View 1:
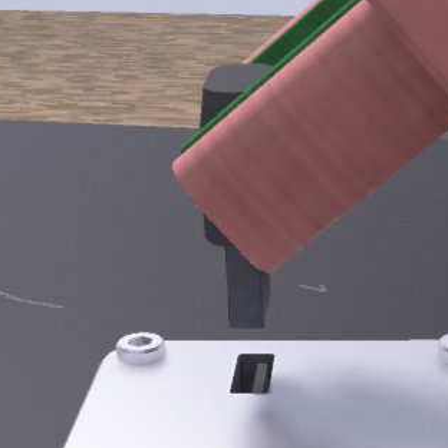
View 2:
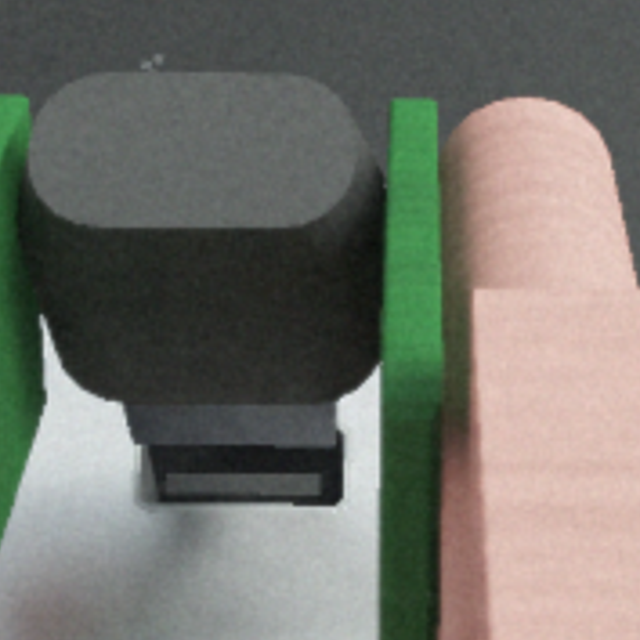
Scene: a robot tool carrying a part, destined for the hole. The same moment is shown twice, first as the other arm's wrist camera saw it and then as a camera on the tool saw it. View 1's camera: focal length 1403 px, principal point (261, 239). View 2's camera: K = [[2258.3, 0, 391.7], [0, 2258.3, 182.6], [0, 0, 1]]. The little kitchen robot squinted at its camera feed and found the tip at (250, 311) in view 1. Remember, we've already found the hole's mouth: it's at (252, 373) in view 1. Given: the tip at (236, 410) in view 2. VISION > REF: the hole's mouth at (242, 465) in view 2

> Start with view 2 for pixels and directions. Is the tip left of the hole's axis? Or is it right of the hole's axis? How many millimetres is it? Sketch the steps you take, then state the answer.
Tip at (236, 410), hole at (242, 465)
Gap along the axis ≈ 9.0 mm
Pushed straight in, it lands at (244, 465)
Its miss has a component of 2.3 px right
Scale that way ≈ 16.19 px/mm
Offset = 2.3 / 16.19 = 0.1 mm
Answer: Right, 0.1 mm
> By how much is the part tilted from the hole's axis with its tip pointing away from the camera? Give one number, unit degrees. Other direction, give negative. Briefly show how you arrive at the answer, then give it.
If it were straight, the part would be seen about 23° from end-on
It's seen about 23° from end-on
Its rear end leans 23 - 23 = 0°
Answer: 0
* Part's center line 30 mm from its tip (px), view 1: (240, 89)
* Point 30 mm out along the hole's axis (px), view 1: (243, 158)
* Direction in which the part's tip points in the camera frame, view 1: [0.04, 0.94, 0.34]
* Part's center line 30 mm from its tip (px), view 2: (195, 165)
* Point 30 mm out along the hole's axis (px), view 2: (208, 251)
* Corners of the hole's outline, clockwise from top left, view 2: (143, 425), (345, 428), (343, 506), (138, 503)
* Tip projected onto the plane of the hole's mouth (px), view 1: (253, 372)
